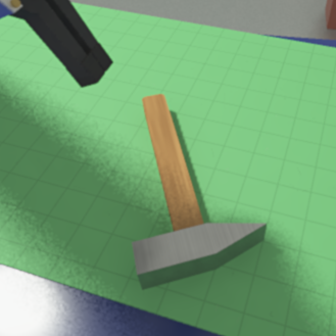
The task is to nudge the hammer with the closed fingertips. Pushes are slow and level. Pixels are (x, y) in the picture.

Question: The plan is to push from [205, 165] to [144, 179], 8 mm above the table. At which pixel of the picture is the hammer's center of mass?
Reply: [188, 241]

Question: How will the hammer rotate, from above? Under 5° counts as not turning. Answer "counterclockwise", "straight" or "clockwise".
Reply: counterclockwise
